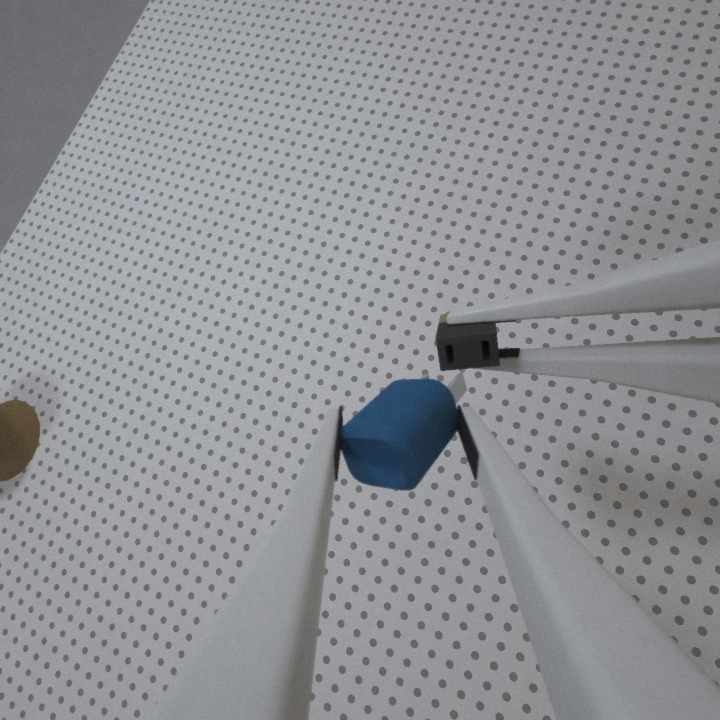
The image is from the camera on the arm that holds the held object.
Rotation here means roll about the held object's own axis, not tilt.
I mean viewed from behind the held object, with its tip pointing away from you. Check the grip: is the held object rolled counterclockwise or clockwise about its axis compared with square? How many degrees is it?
Counterclockwise, 20°

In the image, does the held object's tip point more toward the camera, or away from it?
Away
